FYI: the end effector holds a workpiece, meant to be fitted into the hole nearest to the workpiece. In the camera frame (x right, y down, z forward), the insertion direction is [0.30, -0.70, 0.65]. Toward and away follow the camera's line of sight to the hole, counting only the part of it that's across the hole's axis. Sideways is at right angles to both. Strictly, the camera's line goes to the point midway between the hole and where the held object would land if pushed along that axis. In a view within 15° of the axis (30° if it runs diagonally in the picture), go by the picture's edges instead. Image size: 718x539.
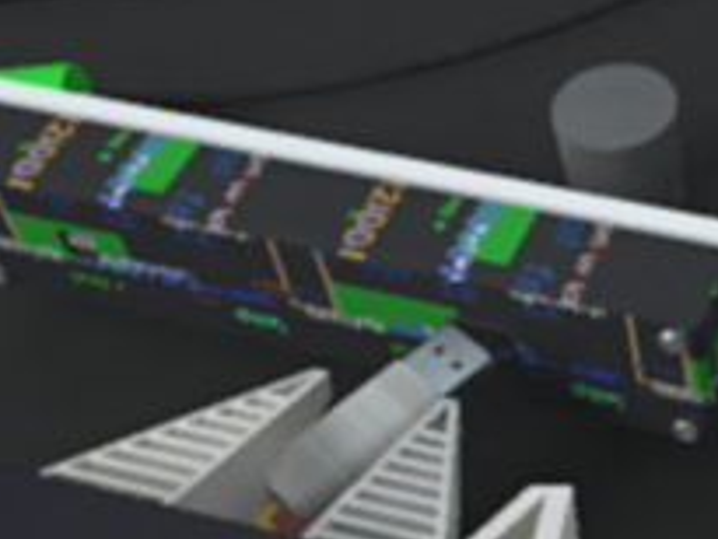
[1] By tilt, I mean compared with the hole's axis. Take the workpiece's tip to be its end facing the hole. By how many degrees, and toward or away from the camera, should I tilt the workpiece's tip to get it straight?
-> 15.0 degrees, away from the camera.
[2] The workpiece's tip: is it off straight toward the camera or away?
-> Toward, by 15.0°.
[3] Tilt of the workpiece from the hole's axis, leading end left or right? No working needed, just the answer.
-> Right
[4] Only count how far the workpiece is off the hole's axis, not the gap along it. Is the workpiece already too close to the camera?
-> Yes
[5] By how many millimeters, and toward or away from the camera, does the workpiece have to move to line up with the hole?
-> 2.0 mm away from the camera.
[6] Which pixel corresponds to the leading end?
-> x=473, y=346
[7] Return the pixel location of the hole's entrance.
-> x=482, y=335
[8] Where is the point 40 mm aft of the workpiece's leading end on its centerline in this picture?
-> x=299, y=481
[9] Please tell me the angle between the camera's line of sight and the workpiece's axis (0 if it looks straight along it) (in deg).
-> 73.8°
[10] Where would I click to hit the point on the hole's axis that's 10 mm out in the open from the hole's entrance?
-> x=460, y=374
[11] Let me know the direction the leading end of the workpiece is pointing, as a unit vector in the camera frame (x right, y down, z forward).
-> [0.69, -0.57, 0.45]
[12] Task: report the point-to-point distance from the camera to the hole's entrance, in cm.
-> 35.0 cm
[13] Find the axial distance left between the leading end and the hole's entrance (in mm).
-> 4.5 mm
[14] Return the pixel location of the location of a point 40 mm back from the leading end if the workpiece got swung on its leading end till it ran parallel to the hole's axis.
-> x=377, y=518
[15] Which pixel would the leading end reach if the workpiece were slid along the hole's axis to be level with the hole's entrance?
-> x=483, y=329
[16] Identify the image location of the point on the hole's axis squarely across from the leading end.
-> x=472, y=352
